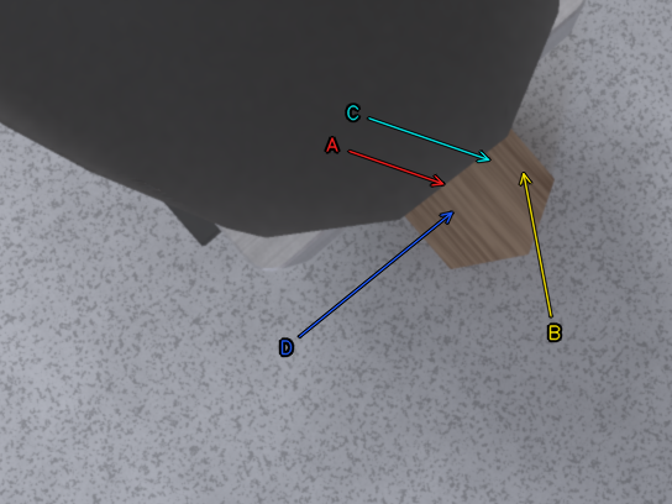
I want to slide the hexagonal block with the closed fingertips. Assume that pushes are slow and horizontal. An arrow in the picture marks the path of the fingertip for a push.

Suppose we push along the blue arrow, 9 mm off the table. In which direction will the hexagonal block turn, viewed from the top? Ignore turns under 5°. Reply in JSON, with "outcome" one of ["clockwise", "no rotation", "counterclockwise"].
{"outcome": "no rotation"}
